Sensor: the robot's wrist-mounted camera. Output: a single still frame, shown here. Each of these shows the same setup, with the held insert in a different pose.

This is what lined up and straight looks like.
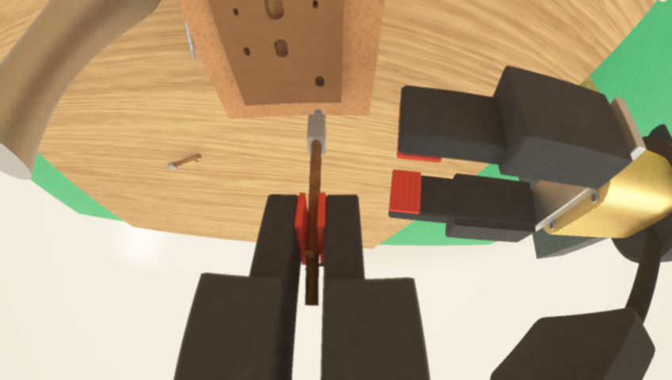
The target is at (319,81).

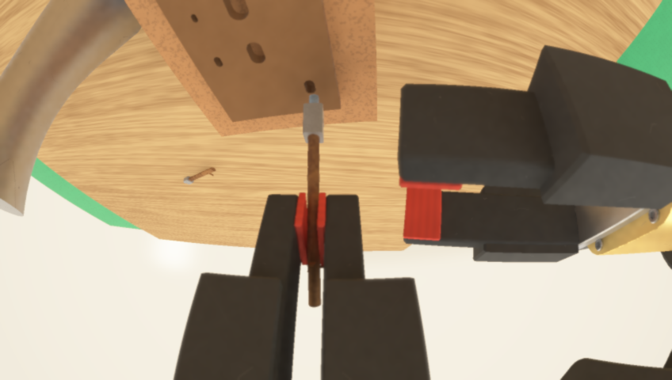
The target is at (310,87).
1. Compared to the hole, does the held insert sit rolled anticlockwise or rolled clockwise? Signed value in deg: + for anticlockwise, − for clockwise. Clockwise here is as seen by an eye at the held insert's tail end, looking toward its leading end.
-7
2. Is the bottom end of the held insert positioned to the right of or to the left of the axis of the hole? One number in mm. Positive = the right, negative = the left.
2

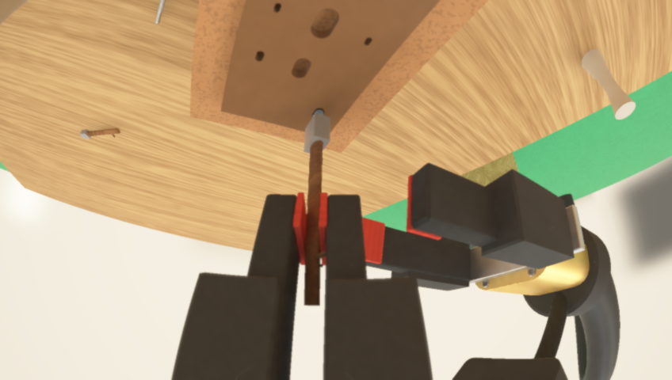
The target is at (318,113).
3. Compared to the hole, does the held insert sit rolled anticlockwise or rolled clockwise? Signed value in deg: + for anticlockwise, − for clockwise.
0
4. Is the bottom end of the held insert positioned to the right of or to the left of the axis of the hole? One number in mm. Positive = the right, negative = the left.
0

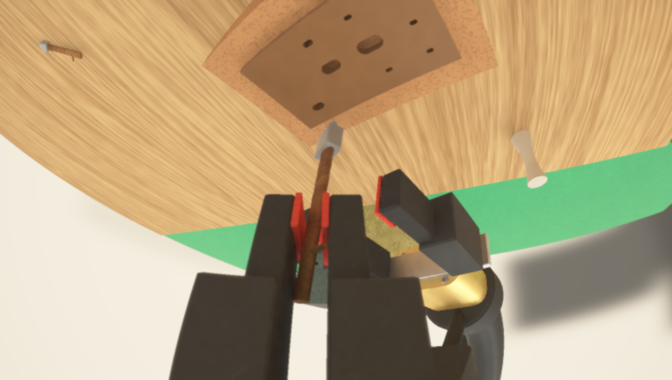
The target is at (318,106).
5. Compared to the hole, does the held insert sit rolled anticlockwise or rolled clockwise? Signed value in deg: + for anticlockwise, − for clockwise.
24
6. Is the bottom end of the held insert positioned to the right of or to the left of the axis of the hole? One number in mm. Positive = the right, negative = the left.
8

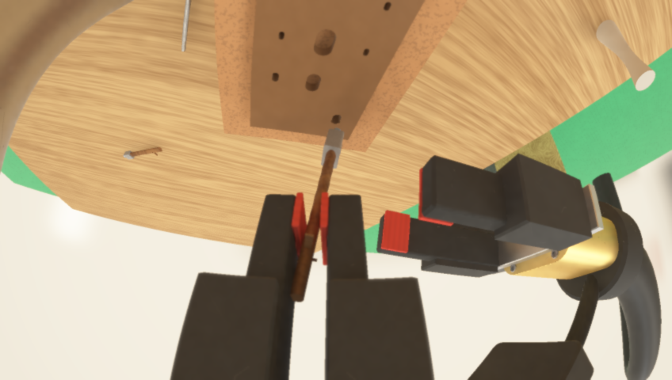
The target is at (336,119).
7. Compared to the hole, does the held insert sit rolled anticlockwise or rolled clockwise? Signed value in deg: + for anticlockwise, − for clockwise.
8
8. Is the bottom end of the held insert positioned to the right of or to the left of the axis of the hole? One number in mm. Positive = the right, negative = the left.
0
